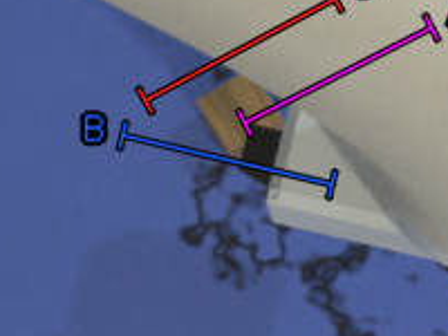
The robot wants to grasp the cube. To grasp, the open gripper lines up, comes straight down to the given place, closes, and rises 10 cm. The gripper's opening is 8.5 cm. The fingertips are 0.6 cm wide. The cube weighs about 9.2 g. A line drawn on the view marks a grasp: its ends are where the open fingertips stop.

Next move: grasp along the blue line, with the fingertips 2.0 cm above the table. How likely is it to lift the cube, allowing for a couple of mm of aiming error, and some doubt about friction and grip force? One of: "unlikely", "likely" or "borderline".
unlikely
